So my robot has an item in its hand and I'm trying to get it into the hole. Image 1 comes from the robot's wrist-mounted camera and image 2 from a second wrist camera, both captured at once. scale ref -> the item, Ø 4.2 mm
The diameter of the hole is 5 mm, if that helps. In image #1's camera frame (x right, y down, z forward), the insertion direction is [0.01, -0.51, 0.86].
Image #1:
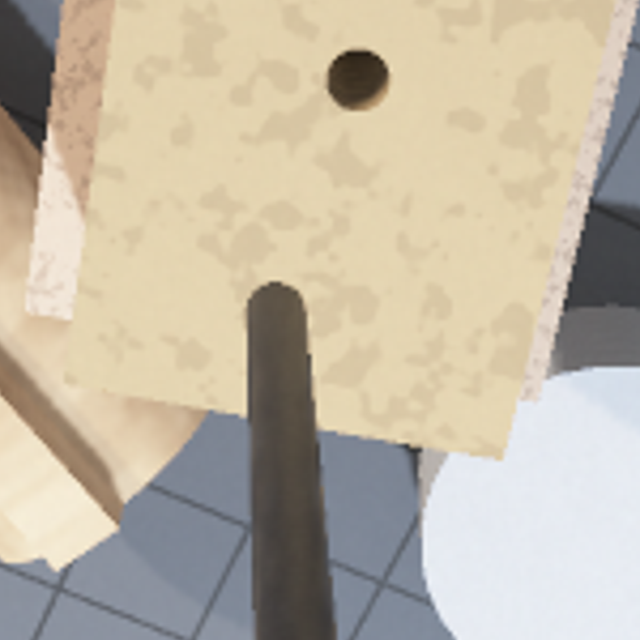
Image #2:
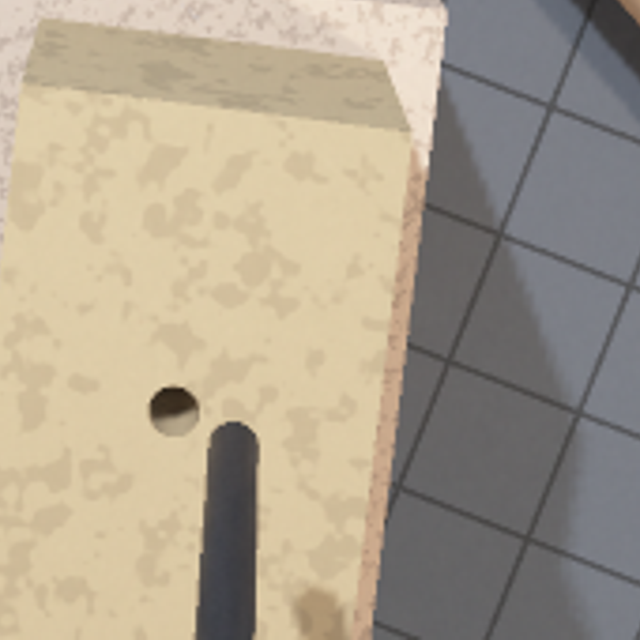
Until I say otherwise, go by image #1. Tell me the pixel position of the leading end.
[276, 311]

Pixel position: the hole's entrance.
[358, 80]

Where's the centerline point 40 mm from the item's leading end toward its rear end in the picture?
[289, 540]

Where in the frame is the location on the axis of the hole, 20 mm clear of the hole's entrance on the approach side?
[356, 162]

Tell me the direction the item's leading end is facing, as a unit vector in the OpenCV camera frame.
[-0.04, -0.46, 0.89]

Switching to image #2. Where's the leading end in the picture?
[233, 445]

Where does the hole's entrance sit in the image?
[173, 411]

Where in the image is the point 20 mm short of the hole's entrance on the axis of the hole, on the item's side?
[173, 506]

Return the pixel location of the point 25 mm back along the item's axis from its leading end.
[225, 619]

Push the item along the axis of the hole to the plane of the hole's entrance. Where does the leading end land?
[225, 323]

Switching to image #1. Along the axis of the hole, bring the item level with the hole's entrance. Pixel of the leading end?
[288, 182]

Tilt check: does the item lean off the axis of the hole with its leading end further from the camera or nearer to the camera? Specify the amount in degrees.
further, 3.8 degrees

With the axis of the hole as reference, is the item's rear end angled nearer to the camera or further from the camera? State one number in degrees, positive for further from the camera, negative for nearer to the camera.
-3.8

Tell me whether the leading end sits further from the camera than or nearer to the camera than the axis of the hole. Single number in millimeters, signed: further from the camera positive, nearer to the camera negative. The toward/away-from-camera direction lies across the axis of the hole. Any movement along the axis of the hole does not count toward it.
9

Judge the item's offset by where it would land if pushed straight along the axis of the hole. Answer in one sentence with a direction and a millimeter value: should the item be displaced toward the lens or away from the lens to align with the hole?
It should be displaced 9 mm toward the lens.

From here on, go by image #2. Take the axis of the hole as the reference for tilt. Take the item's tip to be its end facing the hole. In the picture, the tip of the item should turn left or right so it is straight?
left

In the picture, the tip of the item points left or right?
right
